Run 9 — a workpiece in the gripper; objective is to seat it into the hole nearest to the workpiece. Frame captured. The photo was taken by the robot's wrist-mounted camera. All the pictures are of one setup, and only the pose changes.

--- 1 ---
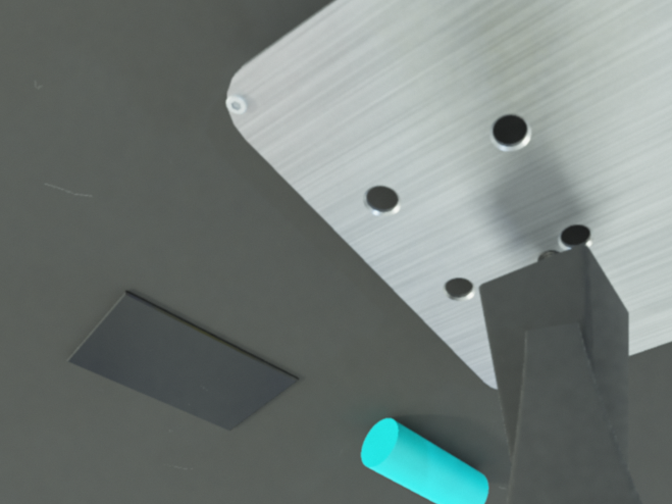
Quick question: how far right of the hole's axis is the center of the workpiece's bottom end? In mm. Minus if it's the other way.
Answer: -7.9
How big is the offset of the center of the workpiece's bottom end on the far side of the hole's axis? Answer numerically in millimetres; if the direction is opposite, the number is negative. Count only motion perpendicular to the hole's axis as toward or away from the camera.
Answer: 3.4
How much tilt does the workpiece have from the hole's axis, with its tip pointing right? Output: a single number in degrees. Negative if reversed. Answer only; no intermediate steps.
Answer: 2.3
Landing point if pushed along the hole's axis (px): [549, 252]

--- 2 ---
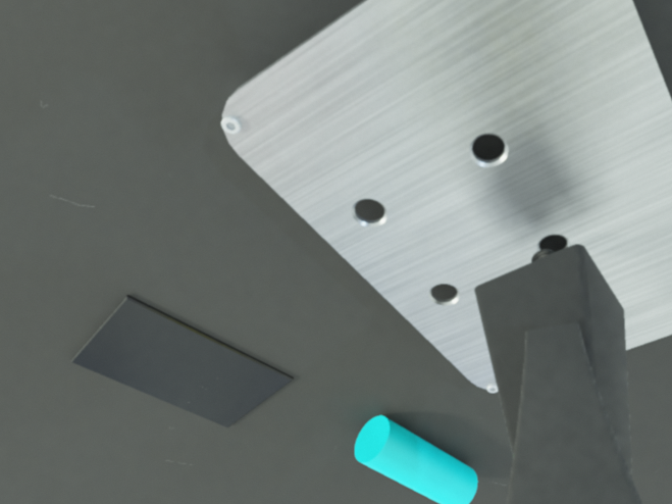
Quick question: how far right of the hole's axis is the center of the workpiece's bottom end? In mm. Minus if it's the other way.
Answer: -3.0
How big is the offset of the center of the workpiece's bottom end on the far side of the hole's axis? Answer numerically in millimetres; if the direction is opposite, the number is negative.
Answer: -3.8
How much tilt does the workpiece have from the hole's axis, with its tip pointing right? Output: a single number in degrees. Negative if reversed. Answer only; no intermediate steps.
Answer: 0.0
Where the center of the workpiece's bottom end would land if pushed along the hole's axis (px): [542, 239]

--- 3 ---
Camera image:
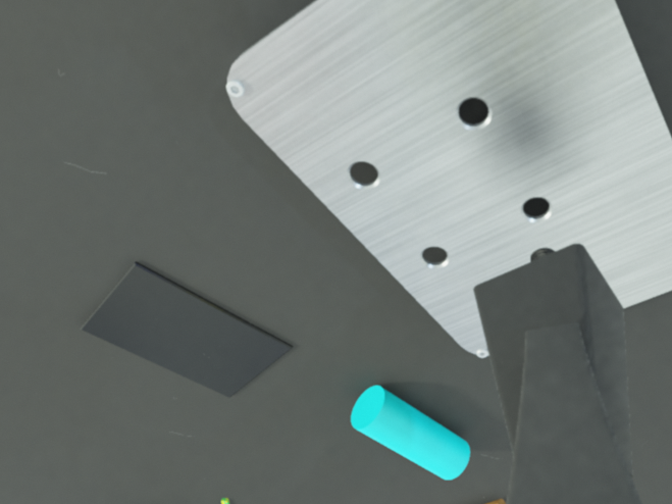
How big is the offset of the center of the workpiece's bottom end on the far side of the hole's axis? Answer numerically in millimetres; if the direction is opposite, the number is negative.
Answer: -3.0
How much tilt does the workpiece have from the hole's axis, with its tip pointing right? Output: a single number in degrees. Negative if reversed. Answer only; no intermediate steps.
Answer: -0.4
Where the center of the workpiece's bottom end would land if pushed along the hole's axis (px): [535, 202]

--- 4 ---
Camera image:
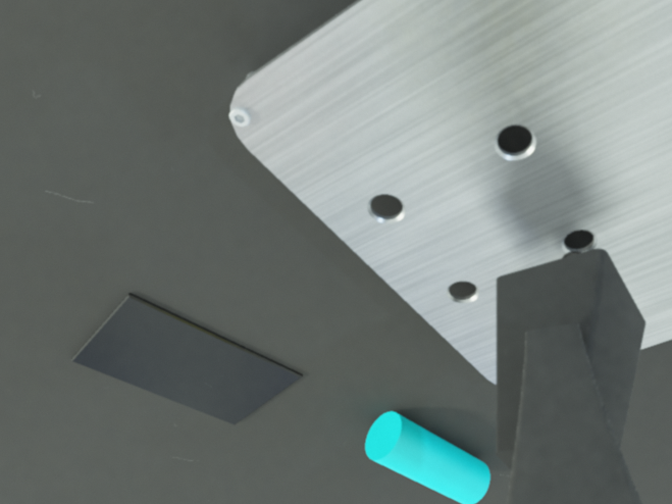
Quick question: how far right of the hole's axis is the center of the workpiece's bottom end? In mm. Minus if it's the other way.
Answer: -2.1
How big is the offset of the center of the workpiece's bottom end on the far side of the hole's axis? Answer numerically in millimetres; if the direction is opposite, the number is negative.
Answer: 2.9
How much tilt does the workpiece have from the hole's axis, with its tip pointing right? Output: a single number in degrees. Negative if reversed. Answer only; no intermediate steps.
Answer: 11.1
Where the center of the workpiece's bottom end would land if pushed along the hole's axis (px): [573, 251]

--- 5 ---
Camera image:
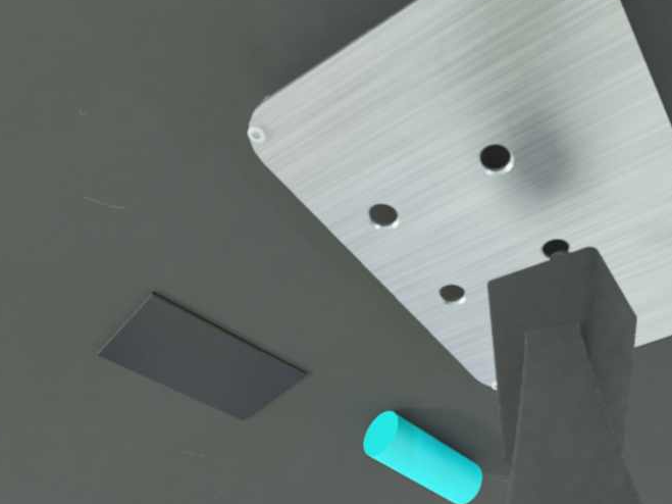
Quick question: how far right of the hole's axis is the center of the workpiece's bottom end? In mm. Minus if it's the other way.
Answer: 1.6
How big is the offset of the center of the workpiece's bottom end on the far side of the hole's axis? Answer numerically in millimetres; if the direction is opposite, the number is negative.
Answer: -10.2
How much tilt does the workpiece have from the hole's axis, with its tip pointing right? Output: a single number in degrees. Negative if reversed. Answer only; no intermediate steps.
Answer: 5.7
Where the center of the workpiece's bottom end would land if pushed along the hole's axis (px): [557, 225]

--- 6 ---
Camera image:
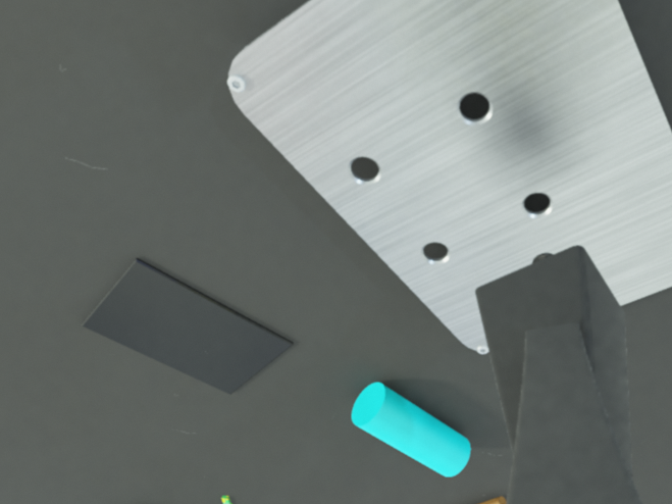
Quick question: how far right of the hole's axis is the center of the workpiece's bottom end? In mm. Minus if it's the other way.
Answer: 0.0
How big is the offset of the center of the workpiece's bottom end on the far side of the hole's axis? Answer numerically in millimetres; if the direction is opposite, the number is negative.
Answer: 0.0
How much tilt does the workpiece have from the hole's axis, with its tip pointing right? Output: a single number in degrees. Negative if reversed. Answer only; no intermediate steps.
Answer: 0.0
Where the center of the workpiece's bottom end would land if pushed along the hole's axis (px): [537, 205]

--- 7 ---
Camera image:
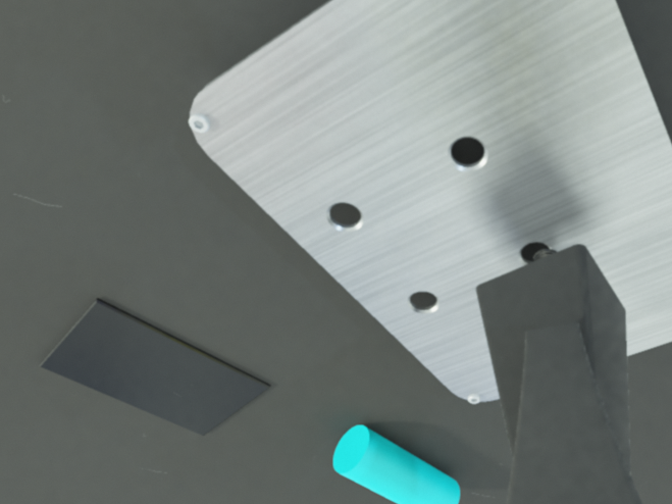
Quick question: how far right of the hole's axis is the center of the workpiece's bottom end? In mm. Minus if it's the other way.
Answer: 3.0
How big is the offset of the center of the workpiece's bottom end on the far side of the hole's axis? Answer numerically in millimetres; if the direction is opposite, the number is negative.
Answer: -0.9
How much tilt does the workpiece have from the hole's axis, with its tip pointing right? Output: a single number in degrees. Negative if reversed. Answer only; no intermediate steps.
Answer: 0.7
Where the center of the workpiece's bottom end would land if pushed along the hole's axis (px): [545, 251]

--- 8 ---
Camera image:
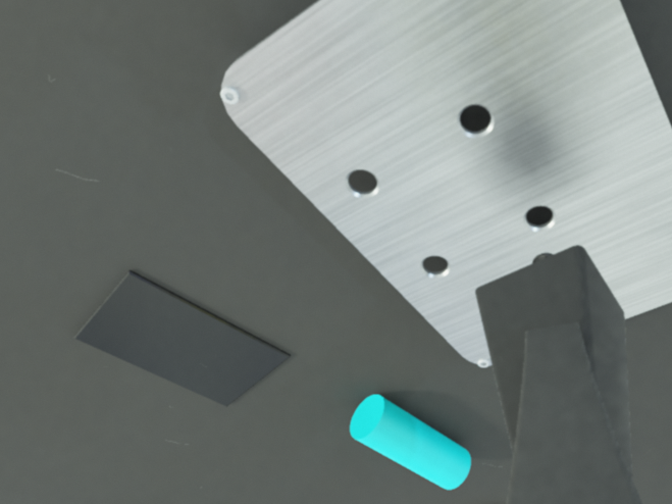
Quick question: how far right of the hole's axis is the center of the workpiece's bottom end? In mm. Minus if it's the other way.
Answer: -0.2
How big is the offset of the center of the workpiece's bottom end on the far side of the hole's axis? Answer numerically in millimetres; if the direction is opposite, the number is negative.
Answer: 0.0
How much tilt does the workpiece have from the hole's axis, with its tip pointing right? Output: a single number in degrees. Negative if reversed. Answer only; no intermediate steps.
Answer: 0.0
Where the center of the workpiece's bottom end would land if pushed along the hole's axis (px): [539, 218]
